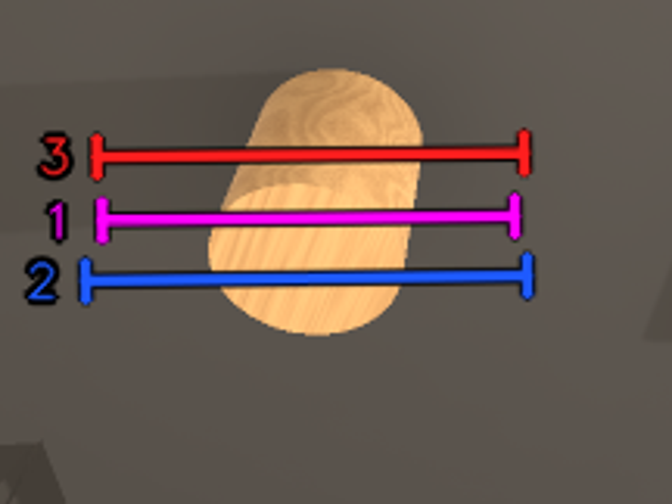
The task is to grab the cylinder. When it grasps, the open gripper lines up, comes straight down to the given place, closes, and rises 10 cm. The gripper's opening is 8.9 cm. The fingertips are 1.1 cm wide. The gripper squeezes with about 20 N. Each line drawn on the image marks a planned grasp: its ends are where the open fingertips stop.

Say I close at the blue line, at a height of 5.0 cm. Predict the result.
The fingers miss it, and close on air.
